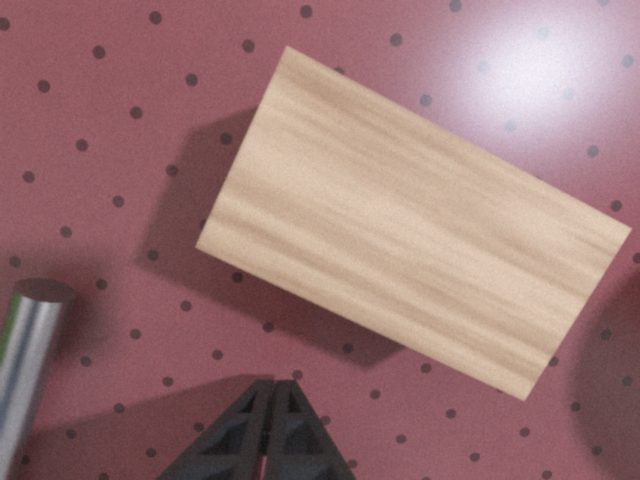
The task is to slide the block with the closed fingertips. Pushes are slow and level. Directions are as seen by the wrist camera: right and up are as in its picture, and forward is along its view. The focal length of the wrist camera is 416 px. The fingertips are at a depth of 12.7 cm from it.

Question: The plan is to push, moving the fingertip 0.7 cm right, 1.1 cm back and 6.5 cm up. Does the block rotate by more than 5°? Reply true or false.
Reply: true
